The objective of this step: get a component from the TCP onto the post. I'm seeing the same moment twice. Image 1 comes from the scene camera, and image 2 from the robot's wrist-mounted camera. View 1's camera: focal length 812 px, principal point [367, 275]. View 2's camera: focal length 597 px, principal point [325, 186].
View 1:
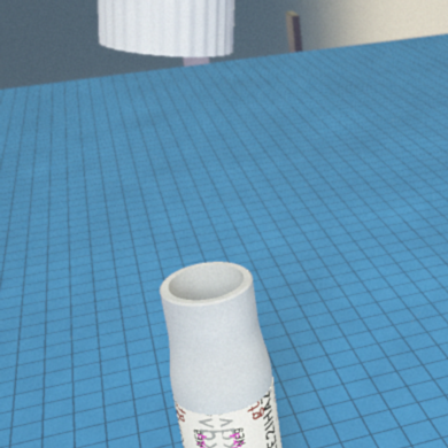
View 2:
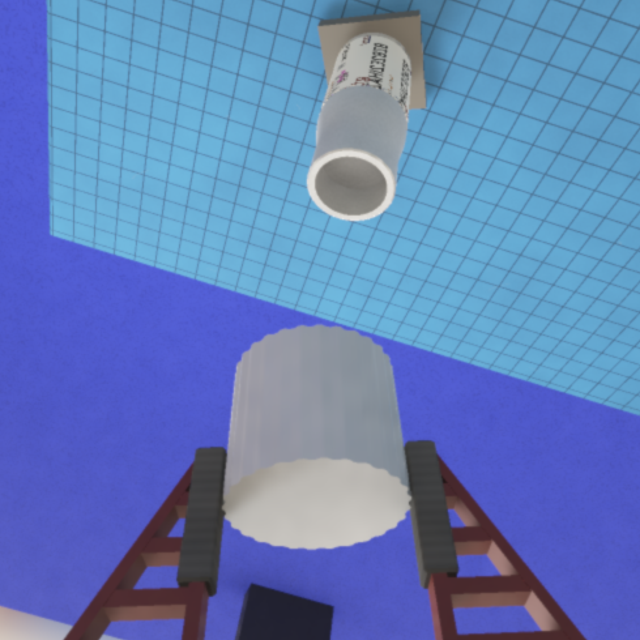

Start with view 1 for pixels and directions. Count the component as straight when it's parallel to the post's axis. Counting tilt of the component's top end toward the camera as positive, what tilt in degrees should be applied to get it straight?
3°
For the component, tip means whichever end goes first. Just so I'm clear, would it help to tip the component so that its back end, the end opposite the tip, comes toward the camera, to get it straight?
Yes
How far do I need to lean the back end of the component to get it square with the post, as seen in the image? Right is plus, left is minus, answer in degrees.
-10°
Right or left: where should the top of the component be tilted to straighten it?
left
